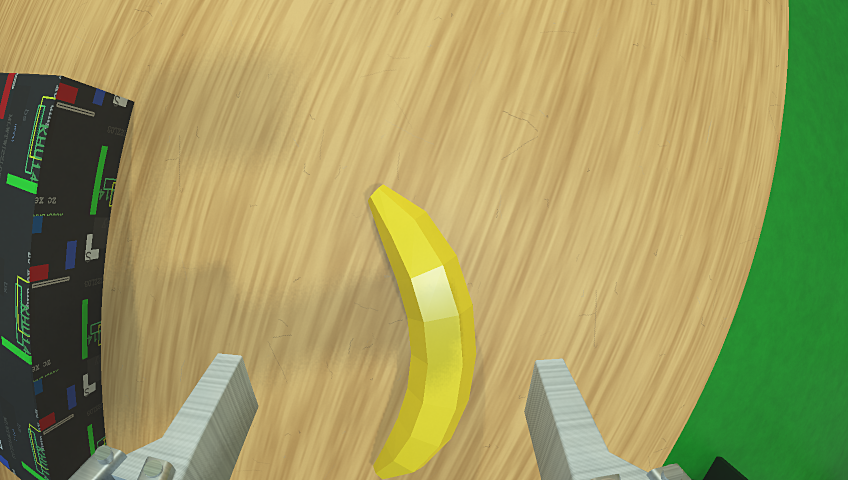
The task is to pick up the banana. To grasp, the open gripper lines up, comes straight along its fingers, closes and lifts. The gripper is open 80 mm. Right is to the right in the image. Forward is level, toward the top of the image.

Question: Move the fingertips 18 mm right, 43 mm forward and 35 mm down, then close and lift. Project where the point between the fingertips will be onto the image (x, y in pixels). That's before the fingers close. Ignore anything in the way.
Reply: (446, 229)

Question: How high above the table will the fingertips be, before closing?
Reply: 40 mm

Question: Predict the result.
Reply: The fingers miss it, and close on air.
